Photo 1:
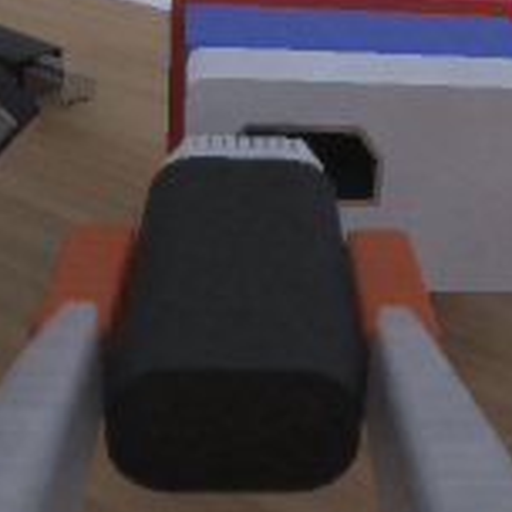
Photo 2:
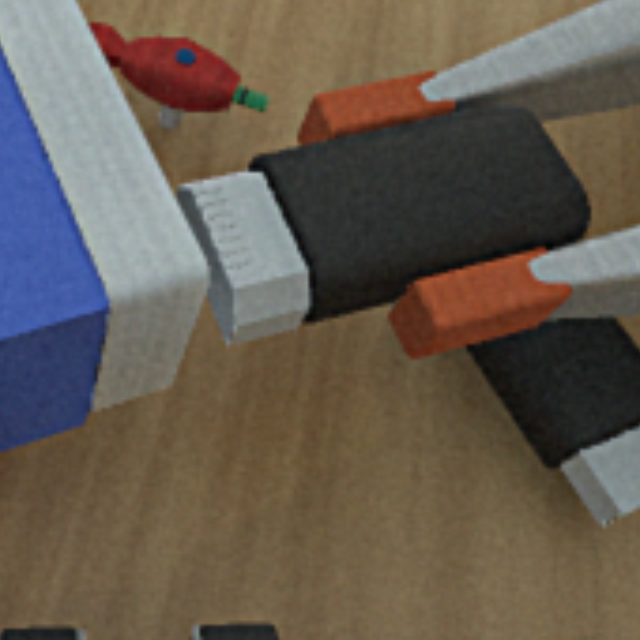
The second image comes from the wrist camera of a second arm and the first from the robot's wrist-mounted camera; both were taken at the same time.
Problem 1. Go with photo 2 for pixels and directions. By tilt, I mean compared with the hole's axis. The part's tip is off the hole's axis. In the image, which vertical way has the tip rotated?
Up

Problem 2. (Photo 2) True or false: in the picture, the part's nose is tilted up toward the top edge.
True

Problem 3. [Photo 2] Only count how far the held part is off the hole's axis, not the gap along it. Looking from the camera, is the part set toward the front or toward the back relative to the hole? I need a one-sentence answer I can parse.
It is set toward the front.

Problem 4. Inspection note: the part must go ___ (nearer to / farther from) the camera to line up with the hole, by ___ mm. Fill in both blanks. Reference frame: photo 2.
Farther from, 5.4 mm

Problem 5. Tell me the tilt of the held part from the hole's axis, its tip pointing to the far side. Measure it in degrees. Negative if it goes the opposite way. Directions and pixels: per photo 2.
3

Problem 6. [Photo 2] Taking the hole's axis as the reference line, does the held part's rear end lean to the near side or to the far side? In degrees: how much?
3° to the near side

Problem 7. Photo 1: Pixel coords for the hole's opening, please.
(300, 166)

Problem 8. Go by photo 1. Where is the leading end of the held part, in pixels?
(243, 170)

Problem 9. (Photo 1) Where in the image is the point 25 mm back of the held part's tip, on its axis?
(240, 270)

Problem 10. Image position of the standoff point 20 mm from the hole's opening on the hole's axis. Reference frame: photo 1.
(317, 240)

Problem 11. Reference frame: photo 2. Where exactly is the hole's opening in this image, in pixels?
(143, 220)

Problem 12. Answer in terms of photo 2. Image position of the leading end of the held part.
(204, 257)

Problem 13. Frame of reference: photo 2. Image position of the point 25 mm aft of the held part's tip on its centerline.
(376, 216)

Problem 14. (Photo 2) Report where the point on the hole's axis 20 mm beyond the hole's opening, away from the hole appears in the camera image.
(275, 184)

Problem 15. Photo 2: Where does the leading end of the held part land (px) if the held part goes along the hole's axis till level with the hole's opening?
(170, 266)

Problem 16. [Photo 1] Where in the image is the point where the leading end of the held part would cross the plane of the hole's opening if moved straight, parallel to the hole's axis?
(242, 154)

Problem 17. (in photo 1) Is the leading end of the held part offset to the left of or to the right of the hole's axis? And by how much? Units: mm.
8.0 mm left
